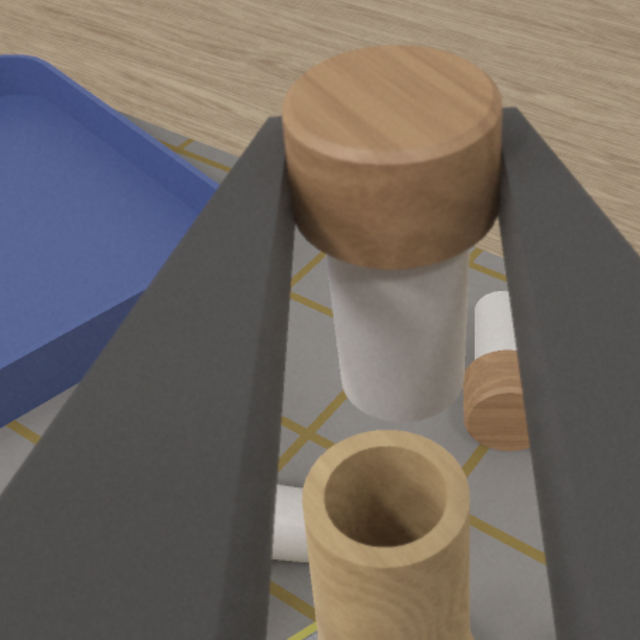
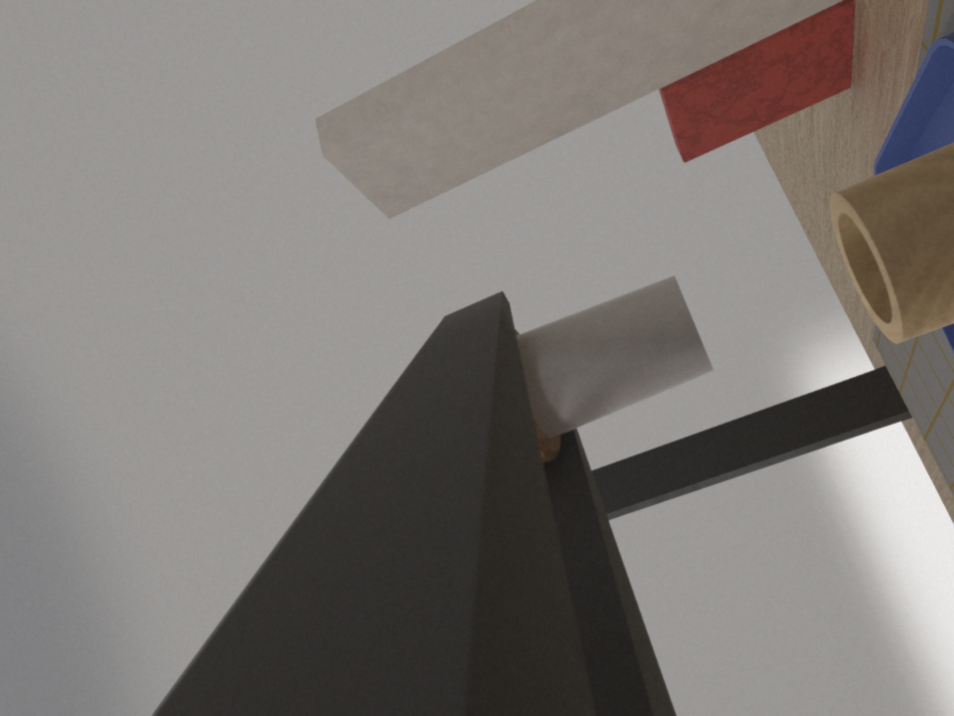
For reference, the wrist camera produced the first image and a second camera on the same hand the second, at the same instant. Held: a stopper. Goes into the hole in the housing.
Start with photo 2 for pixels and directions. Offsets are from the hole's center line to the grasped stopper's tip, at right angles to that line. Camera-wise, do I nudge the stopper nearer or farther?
farther
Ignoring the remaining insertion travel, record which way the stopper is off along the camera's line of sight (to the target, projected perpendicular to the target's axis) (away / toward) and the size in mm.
Toward, 3.2 mm
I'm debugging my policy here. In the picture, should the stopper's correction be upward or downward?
Downward
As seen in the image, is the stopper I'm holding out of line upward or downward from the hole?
upward
